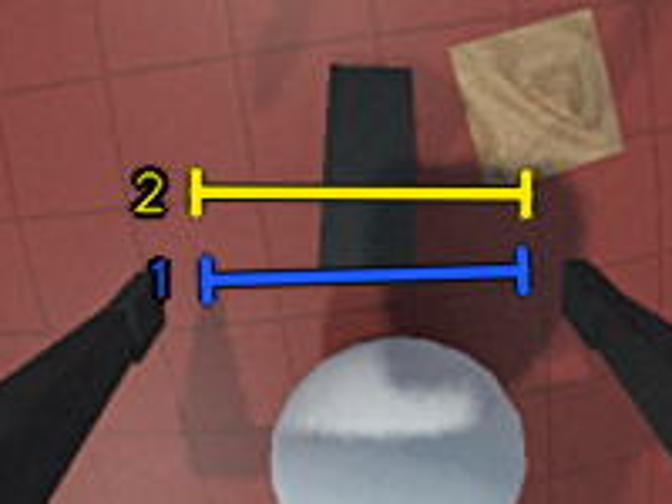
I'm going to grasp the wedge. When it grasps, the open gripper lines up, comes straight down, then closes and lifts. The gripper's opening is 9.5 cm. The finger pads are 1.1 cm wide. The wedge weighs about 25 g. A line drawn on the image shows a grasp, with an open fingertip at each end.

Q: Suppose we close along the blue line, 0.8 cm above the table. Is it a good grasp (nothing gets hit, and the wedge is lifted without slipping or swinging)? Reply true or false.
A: false
